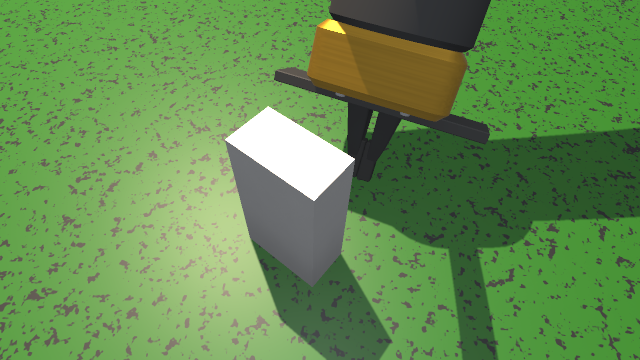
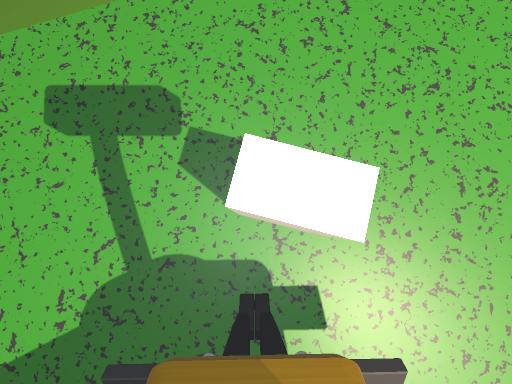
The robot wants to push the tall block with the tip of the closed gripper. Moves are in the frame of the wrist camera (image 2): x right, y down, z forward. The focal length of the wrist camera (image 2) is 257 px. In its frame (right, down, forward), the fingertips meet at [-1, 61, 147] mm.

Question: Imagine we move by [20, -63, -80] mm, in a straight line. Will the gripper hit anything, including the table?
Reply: Yes

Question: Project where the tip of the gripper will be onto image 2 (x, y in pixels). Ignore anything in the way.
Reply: [330, 183]
